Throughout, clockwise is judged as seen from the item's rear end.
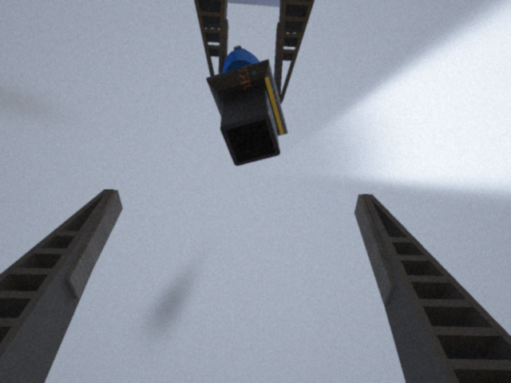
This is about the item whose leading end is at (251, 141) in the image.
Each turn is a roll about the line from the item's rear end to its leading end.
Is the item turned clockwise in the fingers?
Yes
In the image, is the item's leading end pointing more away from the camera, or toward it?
Toward
